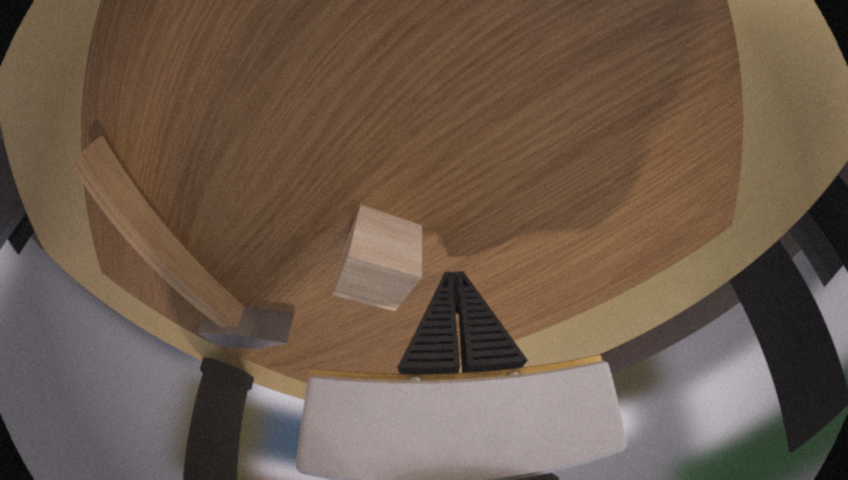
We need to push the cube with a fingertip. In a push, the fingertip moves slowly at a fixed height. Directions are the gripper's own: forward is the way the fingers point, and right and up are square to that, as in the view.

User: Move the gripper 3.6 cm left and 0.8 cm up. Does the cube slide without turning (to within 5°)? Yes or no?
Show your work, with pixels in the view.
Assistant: The push goes from (453, 276) to (375, 266).
In the view, it goes mostly left.
The center of mass is at (377, 259). Projected to the push's height, it's at (378, 253).
The push's line passes below the center of mass.
Pushing left, below the center of mass, turns it clockwise.
Answer: No

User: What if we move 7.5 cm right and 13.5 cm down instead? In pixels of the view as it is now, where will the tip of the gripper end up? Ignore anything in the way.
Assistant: (527, 360)

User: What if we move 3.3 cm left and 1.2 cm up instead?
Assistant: (382, 262)
